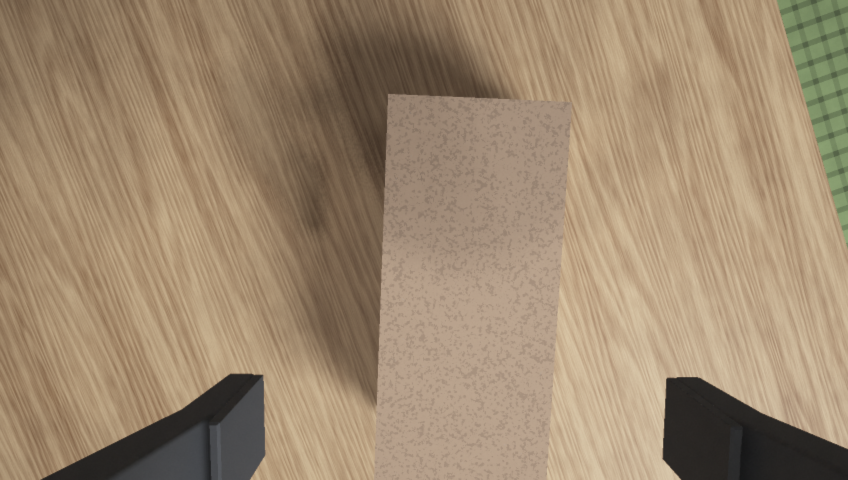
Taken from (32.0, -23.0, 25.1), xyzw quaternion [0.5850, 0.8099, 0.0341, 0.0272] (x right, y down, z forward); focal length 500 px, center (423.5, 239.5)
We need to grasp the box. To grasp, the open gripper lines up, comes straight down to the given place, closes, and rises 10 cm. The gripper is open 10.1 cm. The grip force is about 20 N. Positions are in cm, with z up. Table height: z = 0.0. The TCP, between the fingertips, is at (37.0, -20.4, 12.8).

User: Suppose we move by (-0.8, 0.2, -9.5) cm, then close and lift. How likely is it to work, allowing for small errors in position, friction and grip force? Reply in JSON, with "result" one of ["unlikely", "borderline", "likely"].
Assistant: {"result": "likely"}

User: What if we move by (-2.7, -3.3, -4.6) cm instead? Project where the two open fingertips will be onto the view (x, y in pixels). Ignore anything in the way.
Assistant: (237, 253) and (535, 255)

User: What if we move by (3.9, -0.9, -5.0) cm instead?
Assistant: (254, 444) and (535, 446)

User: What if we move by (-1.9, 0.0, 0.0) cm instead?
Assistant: (286, 346) and (689, 349)

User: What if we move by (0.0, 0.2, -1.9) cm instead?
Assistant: (293, 389) and (640, 392)

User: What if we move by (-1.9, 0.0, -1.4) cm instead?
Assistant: (300, 331) and (663, 334)

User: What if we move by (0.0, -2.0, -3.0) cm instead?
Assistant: (233, 353) and (556, 355)

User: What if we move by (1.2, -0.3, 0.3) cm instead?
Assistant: (237, 459) and (643, 463)

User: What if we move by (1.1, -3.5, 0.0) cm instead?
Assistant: (122, 414) and (519, 418)
